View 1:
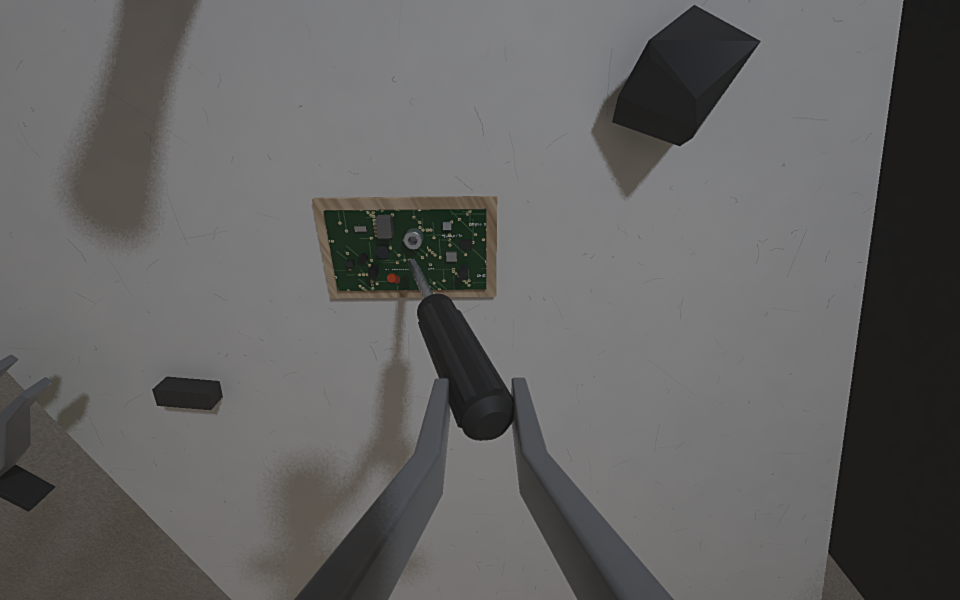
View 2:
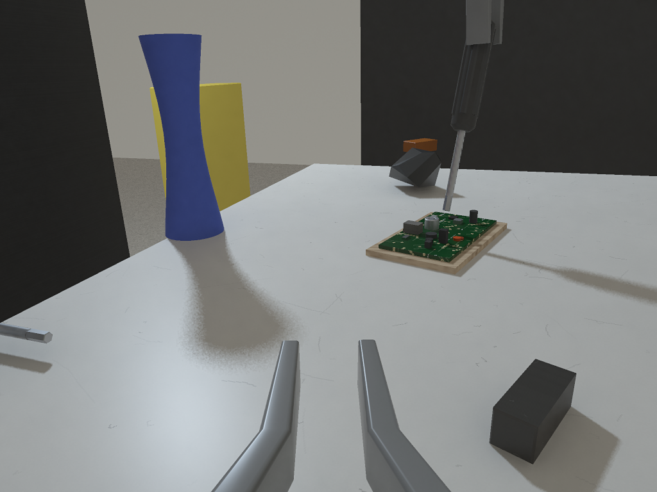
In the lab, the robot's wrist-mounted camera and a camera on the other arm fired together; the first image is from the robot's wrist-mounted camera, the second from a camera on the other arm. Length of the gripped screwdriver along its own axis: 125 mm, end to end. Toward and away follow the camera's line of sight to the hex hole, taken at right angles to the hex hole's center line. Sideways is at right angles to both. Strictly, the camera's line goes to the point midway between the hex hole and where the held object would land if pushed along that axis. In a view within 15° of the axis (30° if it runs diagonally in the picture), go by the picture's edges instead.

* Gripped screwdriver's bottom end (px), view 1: (411, 262)
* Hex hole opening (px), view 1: (412, 240)
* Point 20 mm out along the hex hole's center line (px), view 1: (406, 253)
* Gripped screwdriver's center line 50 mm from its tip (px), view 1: (432, 304)
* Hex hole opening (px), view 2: (432, 218)
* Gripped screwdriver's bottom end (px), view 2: (446, 210)
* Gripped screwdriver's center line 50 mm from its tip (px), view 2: (460, 136)
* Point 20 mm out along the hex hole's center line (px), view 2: (433, 189)
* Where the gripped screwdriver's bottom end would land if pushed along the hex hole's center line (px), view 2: (445, 220)
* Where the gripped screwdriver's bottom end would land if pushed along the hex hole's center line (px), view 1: (413, 258)

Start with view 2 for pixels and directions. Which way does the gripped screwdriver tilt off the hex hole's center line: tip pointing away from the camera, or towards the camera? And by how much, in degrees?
Towards, 16°

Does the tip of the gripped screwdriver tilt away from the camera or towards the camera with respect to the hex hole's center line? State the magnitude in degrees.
Towards, 16°

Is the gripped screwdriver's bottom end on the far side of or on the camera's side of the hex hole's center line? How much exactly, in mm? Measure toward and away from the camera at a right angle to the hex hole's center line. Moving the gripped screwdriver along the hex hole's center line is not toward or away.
Camera's side, 4 mm

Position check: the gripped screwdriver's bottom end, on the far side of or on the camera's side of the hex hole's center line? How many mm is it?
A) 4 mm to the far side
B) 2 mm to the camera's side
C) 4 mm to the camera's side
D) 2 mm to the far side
C

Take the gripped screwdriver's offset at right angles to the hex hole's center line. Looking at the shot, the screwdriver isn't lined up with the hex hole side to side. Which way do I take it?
Left

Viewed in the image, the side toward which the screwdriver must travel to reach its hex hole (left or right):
Left

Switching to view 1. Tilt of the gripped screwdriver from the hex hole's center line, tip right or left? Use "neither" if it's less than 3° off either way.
Left
